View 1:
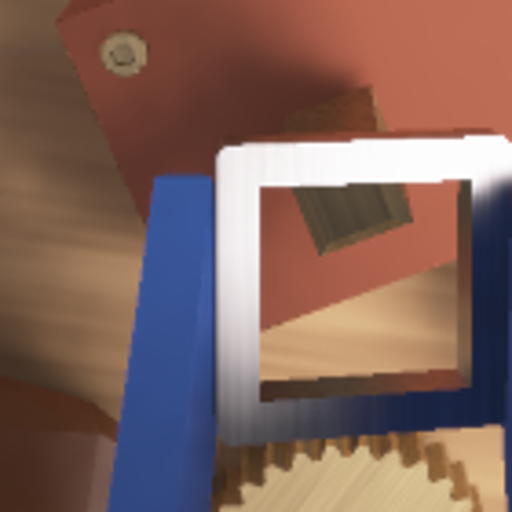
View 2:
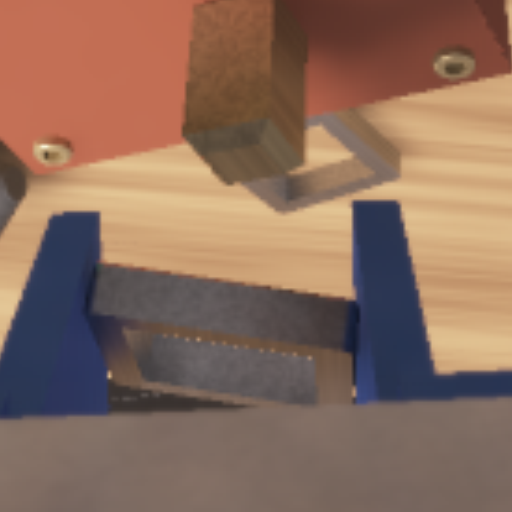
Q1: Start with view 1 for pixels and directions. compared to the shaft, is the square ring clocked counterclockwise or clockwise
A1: clockwise

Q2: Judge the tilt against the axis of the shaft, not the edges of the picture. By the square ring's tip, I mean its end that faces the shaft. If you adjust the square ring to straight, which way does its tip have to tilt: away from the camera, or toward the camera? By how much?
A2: Toward the camera, 7 degrees

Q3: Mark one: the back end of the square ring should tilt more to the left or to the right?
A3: left

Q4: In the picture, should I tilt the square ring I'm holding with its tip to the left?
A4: No
